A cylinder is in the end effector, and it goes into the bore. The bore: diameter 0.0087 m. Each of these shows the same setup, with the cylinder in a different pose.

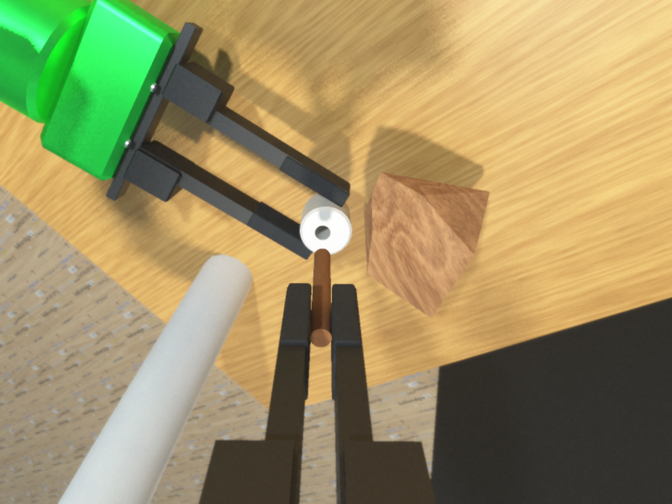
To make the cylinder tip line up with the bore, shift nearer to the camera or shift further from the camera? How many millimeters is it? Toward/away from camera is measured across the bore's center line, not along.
0.0 mm

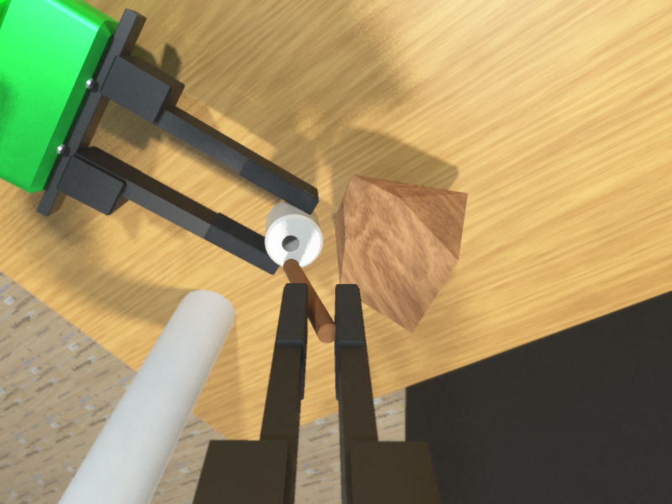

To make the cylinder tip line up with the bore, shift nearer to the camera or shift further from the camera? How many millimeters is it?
Nearer, 11.0 mm

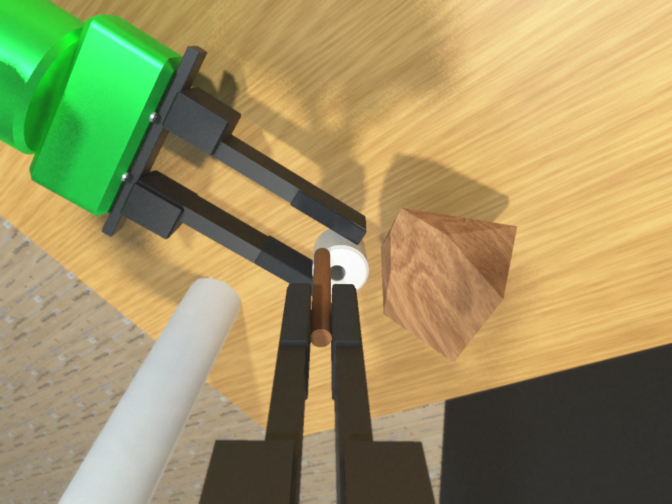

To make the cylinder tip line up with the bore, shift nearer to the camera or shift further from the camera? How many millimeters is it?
Further, 10.2 mm

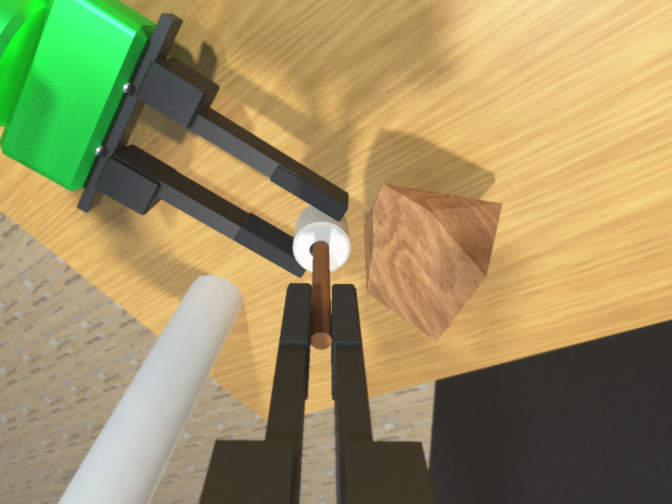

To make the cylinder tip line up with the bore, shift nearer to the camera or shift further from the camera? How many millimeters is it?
Further, 1.6 mm

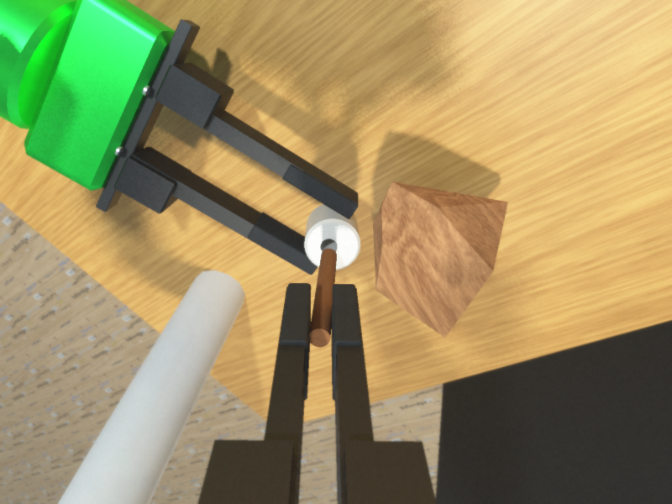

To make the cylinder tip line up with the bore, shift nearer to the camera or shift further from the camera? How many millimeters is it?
Nearer, 1.3 mm

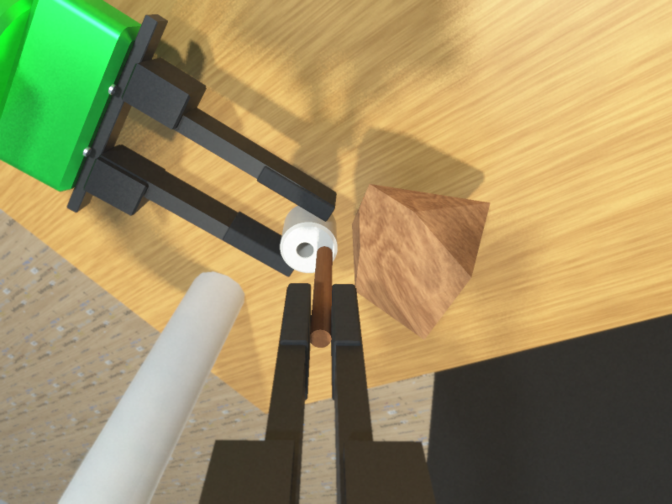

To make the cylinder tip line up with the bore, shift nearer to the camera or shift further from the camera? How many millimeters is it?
Nearer, 0.3 mm

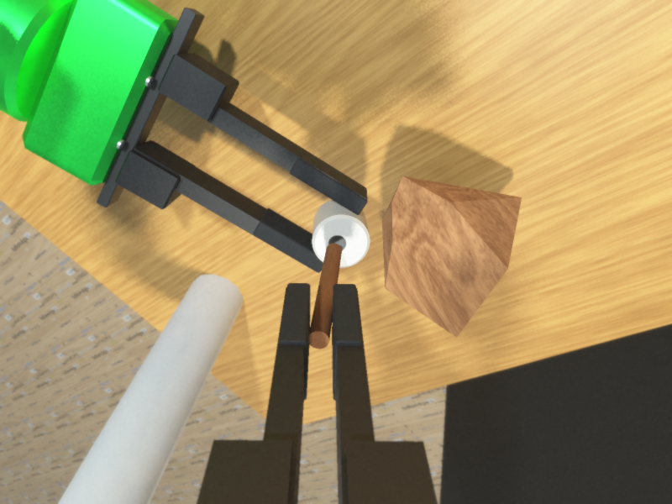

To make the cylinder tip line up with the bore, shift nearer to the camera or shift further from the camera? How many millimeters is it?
Nearer, 3.1 mm
